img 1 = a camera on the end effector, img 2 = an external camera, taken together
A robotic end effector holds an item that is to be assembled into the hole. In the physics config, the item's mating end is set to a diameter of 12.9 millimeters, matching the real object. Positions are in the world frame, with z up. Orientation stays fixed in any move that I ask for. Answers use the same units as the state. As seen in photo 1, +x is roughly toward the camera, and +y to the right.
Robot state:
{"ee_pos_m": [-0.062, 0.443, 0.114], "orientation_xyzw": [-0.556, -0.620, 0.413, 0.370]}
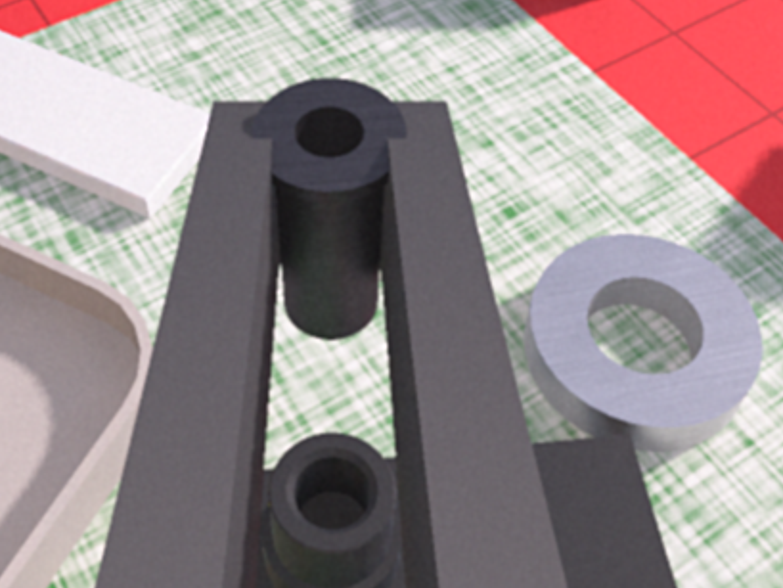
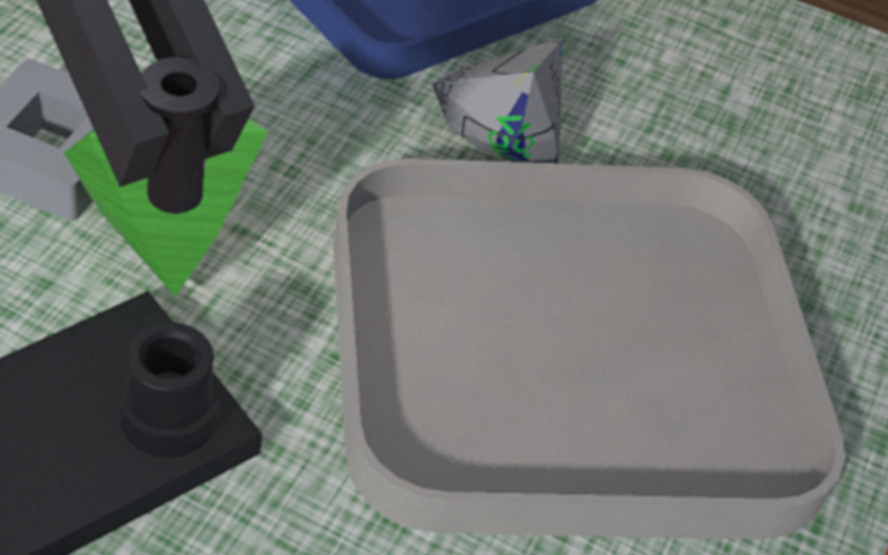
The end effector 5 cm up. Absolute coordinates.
[-0.062, 0.443, 0.164]
